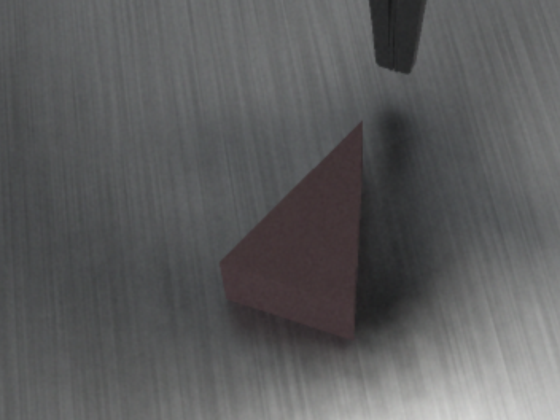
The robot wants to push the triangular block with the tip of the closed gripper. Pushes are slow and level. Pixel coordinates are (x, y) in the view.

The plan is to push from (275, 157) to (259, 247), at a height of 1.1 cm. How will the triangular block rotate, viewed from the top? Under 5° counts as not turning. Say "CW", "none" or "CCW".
CCW
